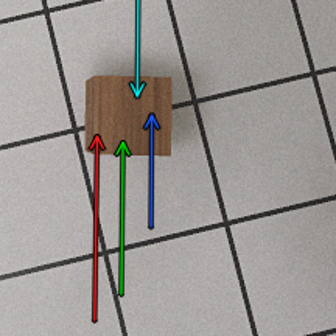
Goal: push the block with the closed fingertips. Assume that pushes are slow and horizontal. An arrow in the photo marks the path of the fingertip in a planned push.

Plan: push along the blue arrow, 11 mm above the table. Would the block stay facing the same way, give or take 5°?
No.
